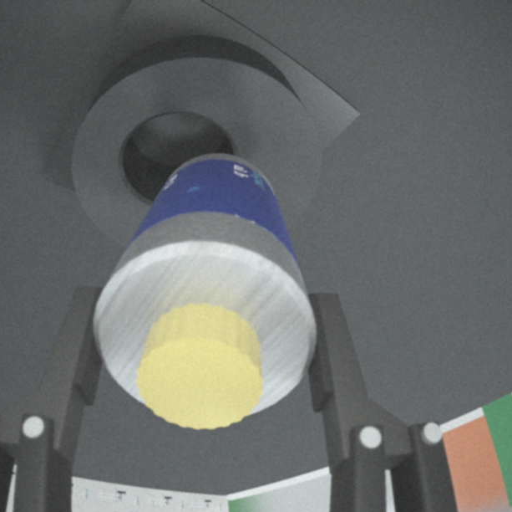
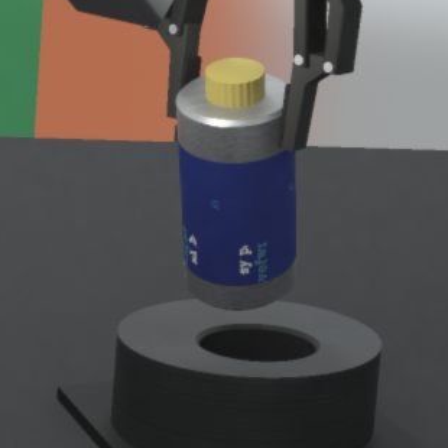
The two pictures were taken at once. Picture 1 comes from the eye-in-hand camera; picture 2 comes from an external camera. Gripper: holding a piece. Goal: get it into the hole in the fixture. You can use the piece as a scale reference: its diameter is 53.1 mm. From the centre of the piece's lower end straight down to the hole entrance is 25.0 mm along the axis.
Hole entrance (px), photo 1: (178, 165)
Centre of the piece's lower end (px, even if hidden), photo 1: (218, 209)
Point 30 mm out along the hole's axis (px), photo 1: (178, 202)
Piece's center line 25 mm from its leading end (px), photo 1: (215, 229)
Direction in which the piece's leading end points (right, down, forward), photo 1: [0.03, -0.57, 0.82]
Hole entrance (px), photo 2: (258, 341)
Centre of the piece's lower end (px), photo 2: (241, 279)
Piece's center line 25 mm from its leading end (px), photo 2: (240, 236)
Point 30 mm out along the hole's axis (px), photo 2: (263, 280)
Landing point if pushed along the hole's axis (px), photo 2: (237, 330)
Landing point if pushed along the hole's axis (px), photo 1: (214, 178)
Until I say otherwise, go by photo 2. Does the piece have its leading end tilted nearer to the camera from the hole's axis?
No
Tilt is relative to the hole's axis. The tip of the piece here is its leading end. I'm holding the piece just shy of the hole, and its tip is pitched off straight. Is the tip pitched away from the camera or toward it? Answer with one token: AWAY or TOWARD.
AWAY
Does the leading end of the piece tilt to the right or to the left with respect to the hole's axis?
Right
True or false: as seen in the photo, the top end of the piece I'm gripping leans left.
True
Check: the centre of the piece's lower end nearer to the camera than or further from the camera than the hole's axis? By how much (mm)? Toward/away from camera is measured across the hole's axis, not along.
17 mm further
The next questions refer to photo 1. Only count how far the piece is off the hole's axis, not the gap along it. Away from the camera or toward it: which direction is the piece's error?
Away from the camera.
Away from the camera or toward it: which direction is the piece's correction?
Toward the camera.
